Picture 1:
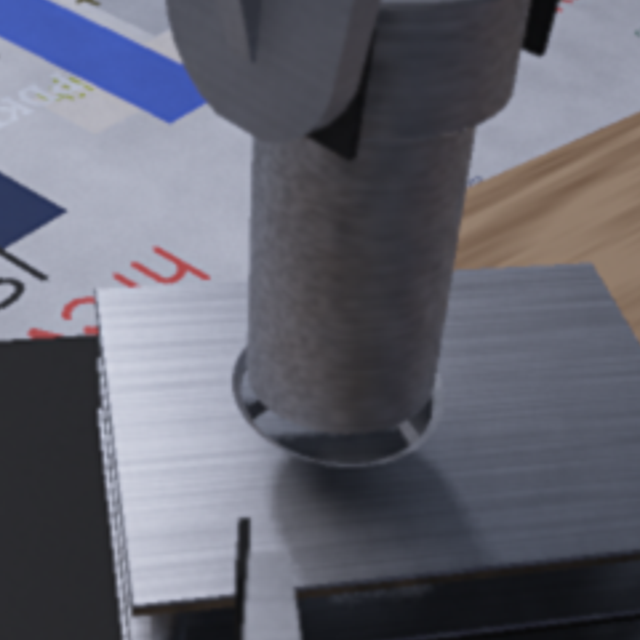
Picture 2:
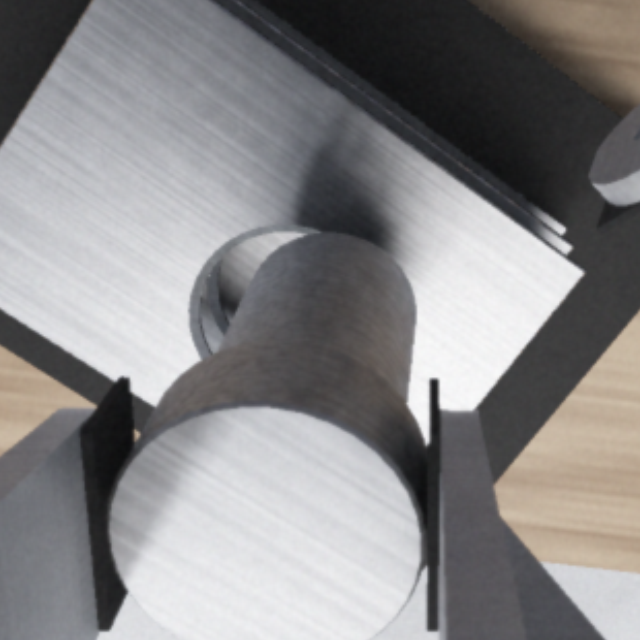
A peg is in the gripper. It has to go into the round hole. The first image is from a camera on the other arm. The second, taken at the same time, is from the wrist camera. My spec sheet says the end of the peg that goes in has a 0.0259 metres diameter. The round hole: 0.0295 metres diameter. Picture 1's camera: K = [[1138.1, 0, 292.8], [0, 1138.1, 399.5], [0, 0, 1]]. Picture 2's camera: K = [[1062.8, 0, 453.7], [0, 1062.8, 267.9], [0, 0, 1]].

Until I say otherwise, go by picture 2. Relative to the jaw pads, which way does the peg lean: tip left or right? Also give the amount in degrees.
right, 2 degrees

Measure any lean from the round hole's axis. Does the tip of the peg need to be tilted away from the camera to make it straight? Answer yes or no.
yes

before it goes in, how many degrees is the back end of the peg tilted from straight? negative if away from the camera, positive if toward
-6°

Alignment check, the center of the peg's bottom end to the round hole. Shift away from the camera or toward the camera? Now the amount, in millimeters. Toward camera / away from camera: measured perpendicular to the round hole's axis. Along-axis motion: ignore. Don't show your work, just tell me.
away, 8.4 mm

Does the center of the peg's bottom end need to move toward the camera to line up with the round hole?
no

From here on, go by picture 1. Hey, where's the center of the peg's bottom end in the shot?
(340, 370)

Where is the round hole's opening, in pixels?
(338, 386)

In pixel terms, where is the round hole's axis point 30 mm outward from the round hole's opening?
(365, 226)

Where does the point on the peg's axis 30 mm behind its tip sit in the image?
(358, 176)

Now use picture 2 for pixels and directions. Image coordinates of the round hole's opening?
(287, 320)

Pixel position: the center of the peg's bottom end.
(332, 312)

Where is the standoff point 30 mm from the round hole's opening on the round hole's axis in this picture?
(258, 392)

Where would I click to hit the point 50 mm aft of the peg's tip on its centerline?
(277, 502)

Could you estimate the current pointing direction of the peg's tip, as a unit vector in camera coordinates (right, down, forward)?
[0.01, -0.37, 0.93]

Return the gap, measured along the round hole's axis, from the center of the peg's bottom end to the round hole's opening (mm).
13.0 mm

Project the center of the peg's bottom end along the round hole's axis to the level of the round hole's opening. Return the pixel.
(339, 286)

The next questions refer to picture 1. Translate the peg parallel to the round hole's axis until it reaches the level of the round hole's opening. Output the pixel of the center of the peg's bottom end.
(330, 435)

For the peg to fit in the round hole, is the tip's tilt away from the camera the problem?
No

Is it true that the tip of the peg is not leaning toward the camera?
No
